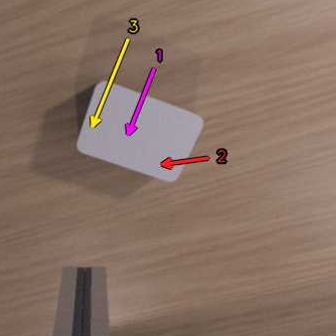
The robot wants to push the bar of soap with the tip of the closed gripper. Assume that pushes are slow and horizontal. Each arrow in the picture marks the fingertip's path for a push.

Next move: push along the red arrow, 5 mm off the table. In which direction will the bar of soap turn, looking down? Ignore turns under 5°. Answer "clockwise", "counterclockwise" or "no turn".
clockwise
